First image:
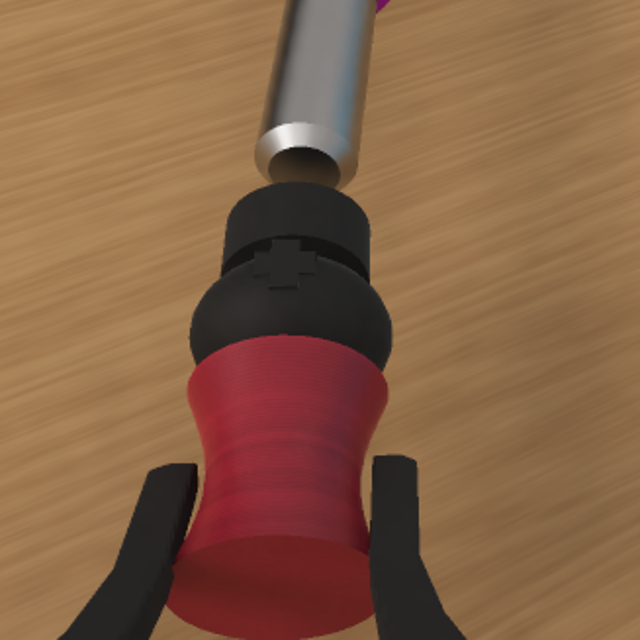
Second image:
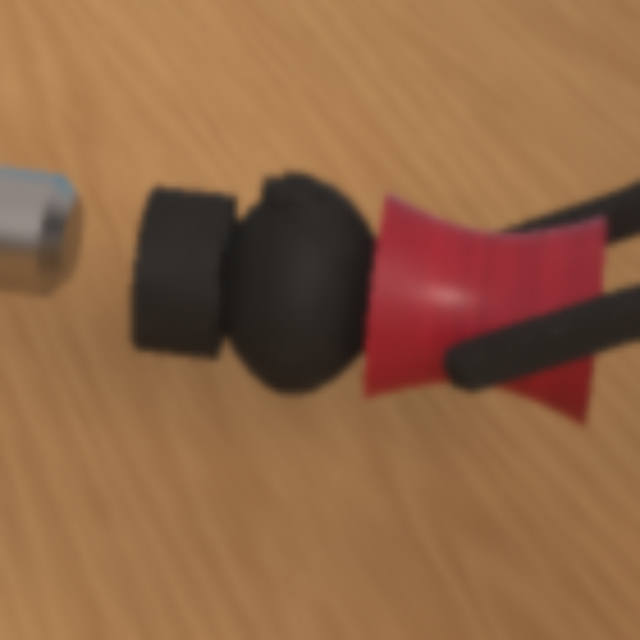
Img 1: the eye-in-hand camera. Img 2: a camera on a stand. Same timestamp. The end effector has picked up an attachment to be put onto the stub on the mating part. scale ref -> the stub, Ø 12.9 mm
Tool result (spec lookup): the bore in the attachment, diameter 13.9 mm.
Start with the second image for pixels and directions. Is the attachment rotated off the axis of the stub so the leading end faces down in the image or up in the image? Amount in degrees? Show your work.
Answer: Leading end at (144, 267)
30 mm back along its center line: (436, 302)
If it were straight, that would be at (434, 311)
The difference has a component of 8.8 px up in the image
At about 9.98 px/mm, that's 8.8 / 9.98 = 0.9 mm
Its back end leans asin(0.9 / 30) = 2° that way, so its leading end points down in the image
Final answer: 2° down
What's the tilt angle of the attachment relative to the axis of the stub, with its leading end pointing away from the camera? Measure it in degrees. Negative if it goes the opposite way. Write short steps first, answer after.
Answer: If it were straight, the attachment would be seen about 79° from end-on
It's seen about 82° from end-on
Its back end leans 82 - 79 = 3° farther from the camera, so its leading end points closer to the camera
Final answer: -3
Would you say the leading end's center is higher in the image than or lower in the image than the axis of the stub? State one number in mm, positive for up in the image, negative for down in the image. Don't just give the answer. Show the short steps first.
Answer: Leading end at (144, 267), stub at (72, 239)
Gap along the axis ≈ 7.7 mm
Pushed straight on, it lands at (72, 256)
Its miss has a component of 17.4 px down in the image
Scale that way ≈ 9.7 px/mm
Offset = 17.4 / 9.7 = 1.8 mm
Final answer: -1.8
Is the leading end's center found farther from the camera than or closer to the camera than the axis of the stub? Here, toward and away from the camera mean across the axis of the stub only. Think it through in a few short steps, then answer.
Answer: The second image: leading end at (144, 267), stub at (72, 239)
The first image: leading end at (298, 229), stub at (304, 172)
Let g be the gap along the axis, d the offset away from the second image's camera, and s the offset downward in the second image
s ≈ 1.8 mm
In the second image it looks 7.7 mm out along the axis: 0.97 g + 0.23 d = 7.7
In the first image it looks 0.4 mm across the axis (right is positive): 0.95 d - 0.3 s = 0.4
Solving: g = 7.7 mm, d = 1.0 mm
Final answer: Farther
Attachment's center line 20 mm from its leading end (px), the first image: (290, 366)
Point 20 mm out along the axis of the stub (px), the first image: (284, 298)
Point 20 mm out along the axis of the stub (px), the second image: (262, 267)
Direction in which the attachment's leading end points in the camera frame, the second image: [-0.98, -0.10, 0.16]
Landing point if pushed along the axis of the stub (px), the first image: (306, 184)
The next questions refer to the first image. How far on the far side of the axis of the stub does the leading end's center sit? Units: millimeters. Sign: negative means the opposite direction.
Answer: +2.0
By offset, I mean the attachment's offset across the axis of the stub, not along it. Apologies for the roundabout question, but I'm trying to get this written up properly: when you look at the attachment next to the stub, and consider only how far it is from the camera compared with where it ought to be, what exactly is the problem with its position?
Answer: It's too far from the camera
